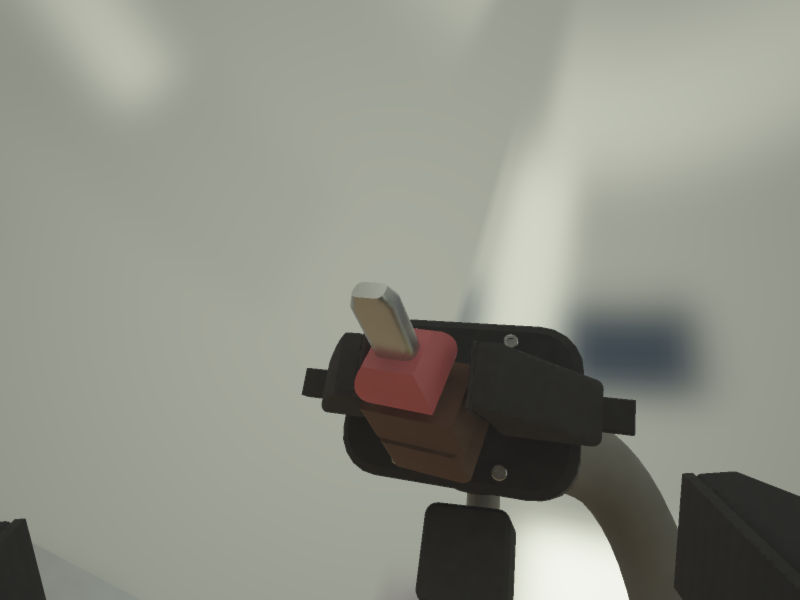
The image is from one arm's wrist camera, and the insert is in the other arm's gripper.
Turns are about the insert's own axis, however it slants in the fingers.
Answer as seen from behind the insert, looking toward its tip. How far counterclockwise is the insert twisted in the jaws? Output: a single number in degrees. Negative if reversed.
7
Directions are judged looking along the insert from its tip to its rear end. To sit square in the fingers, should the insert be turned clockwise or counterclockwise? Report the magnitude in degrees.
counterclockwise, 7°
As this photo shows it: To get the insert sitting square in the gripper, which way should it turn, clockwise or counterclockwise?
counterclockwise
